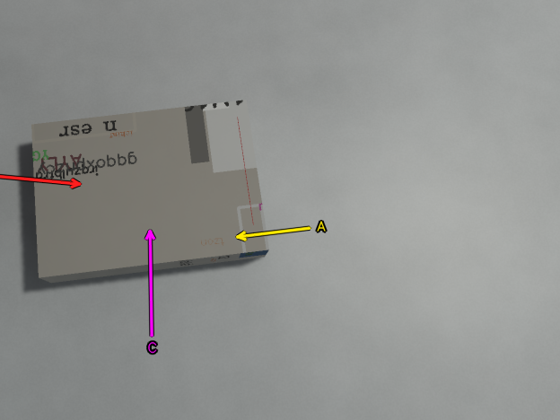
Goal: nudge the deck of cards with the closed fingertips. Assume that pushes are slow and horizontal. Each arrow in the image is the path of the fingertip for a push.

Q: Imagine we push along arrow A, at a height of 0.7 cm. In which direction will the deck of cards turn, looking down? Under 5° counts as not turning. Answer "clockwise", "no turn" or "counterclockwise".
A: clockwise

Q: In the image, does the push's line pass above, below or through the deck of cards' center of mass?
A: Below it

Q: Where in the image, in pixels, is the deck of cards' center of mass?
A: [148, 191]

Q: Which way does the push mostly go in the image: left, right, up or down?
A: left

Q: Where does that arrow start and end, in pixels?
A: From [309, 228] to [237, 236]
